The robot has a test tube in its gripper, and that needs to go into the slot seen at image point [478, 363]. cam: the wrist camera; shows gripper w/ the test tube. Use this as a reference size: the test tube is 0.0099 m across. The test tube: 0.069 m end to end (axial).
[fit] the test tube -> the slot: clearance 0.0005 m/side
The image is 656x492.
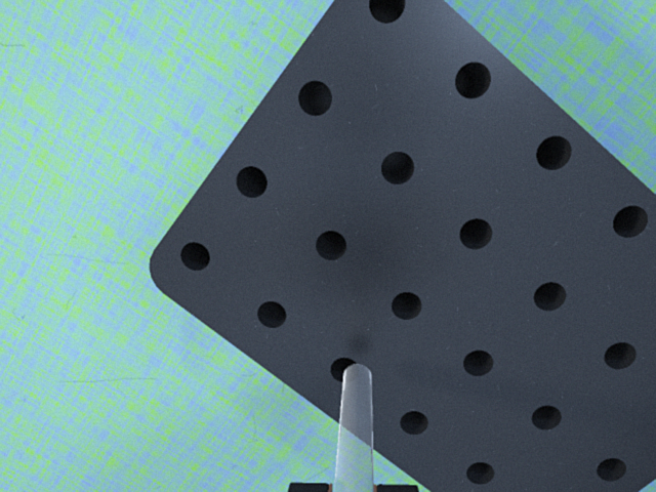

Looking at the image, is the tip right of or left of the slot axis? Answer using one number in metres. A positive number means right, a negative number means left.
-0.0430
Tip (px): (357, 375)
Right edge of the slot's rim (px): (493, 360)
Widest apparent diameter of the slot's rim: 30 px
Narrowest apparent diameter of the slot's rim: 26 px
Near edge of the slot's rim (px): (476, 350)
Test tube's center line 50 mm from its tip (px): (354, 484)
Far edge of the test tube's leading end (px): (360, 385)
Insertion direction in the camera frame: [0.08, -0.29, 0.96]
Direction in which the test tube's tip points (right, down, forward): [0.08, -0.29, 0.96]
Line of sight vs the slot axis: 33°
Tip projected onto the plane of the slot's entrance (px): (358, 359)
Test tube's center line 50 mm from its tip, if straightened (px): (354, 484)
